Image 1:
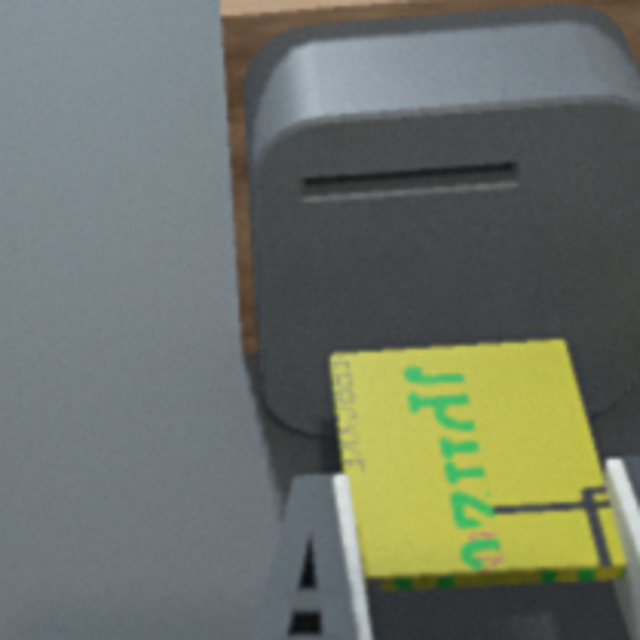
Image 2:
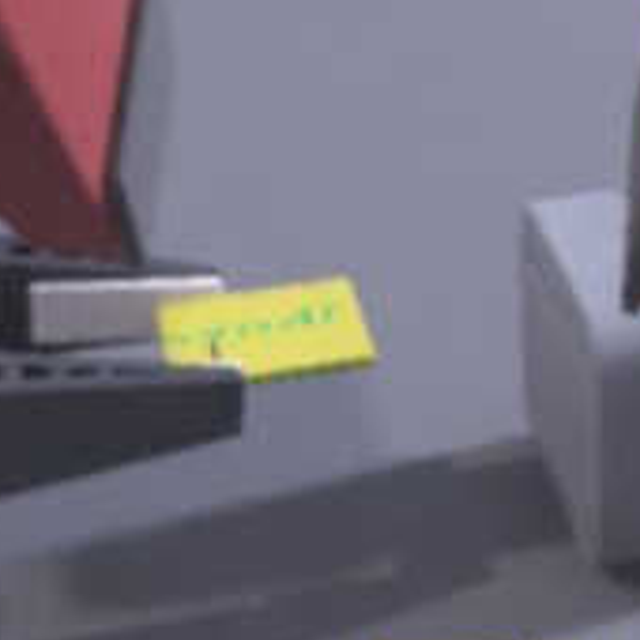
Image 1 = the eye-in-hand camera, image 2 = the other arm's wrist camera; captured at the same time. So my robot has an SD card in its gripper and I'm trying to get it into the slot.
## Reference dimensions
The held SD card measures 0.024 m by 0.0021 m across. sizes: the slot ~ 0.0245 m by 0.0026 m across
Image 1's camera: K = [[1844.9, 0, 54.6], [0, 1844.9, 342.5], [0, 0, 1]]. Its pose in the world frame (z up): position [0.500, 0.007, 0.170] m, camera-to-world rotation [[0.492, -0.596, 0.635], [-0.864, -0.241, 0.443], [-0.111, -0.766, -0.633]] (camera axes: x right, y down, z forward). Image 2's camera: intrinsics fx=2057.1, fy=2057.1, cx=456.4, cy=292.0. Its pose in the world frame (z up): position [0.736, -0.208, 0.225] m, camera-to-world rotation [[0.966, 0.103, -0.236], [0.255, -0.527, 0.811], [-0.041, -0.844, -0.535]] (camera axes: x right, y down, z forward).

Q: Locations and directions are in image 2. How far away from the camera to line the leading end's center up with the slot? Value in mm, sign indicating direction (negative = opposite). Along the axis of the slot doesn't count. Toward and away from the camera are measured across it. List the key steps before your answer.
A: Image 2: leading end at (360, 320), slot at (546, 290)
Image 1: leading end at (445, 353), slot at (409, 182)
Let g be the gap along the axis, d the offset away from image 2's camera, and s the offset downward in image 2
s ≈ 0.1 mm
In image 2 it looks 30.5 mm out along the axis: 0.98 g + 0.21 d = 30.5
In image 1 it looks 0.1 mm across the axis (right is positive): -0.92 d + 0.4 s = 0.1
Solving: g = 31.1 mm, d = -0.1 mm
Answer: 0.1
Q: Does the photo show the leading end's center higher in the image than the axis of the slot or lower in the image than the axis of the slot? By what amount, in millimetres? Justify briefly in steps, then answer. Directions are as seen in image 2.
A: Leading end at (360, 320), slot at (546, 290)
Gap along the axis ≈ 31.3 mm
Pushed straight in, it lands at (546, 290)
Its miss has a component of 0.4 px down in the image
Scale that way ≈ 6.05 px/mm
Offset = 0.4 / 6.05 = 0.1 mm
Answer: lower, 0.1 mm
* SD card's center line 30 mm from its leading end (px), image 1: (488, 563)
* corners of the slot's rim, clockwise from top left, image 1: (304, 180), (516, 165), (515, 183), (304, 199)
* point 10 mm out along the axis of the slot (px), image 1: (420, 232)
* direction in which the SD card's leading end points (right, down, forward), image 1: [0.03, -0.64, 0.77]
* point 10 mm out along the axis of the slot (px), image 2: (487, 299)
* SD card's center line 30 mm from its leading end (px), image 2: (176, 349)
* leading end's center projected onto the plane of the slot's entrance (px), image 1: (410, 182)
